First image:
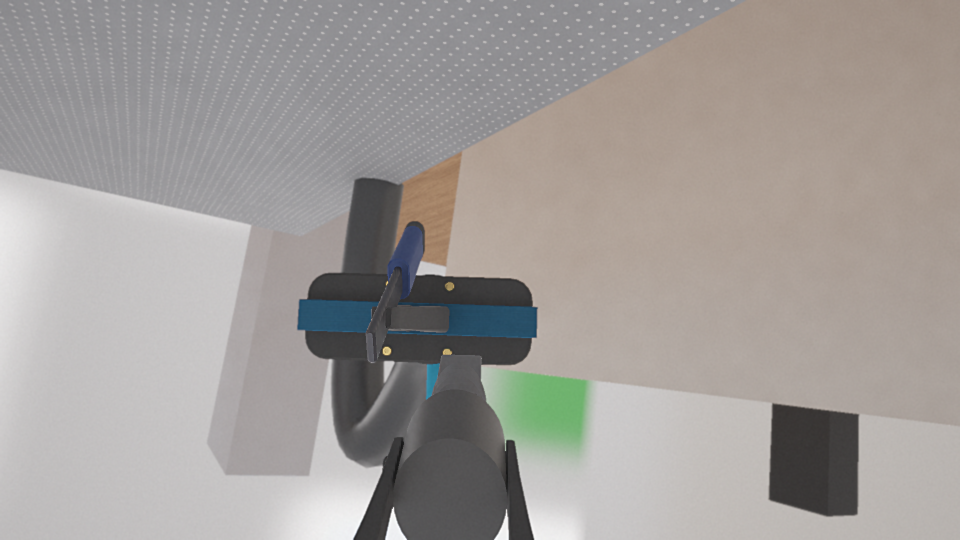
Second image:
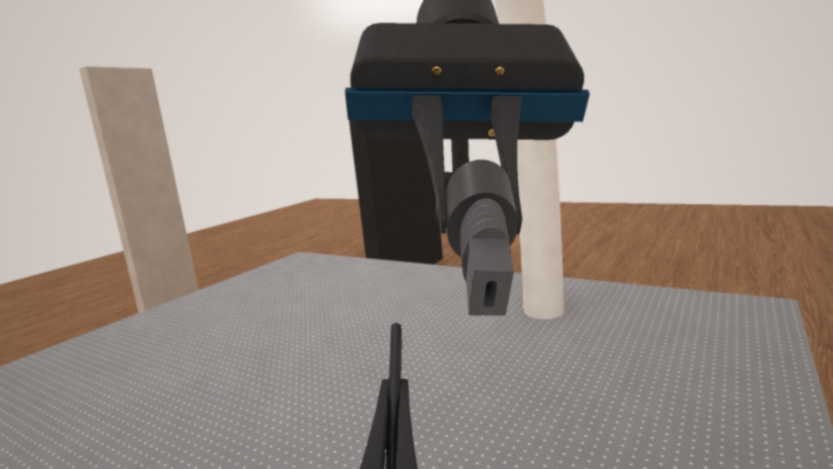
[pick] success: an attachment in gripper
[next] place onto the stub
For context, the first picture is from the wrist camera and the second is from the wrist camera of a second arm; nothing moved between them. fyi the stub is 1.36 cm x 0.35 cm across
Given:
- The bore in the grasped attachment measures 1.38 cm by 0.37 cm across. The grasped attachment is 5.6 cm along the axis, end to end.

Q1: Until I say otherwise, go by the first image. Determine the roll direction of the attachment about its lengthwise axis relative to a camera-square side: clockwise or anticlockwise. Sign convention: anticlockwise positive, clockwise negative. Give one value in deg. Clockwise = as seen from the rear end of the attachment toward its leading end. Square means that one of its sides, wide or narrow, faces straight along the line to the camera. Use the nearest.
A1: 4
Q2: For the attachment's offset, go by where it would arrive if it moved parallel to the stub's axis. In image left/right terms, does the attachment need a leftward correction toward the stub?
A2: Yes
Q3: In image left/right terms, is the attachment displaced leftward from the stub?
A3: No
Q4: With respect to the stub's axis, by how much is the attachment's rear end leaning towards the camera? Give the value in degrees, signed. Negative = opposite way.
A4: 5
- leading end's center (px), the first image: [461, 386]
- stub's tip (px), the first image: [370, 347]
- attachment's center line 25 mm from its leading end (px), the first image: [456, 429]
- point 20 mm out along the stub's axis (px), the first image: [357, 380]
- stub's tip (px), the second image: [396, 332]
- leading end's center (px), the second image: [490, 294]
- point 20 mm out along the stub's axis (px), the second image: [398, 285]
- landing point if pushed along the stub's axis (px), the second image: [493, 319]
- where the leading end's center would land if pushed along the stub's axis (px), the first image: [462, 369]
